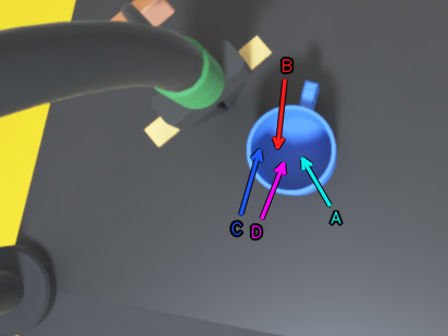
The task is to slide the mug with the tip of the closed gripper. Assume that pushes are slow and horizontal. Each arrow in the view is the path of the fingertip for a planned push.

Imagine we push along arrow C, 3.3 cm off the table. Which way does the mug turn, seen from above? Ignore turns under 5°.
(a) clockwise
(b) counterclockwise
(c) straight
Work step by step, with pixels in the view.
The push goes from [241, 213] to [259, 150].
In the view, it goes mostly up.
The center of mass is at [296, 147].
The push's line passes left of the center of mass.
Pushing up, left of the center of mass, turns it clockwise.
Answer: a
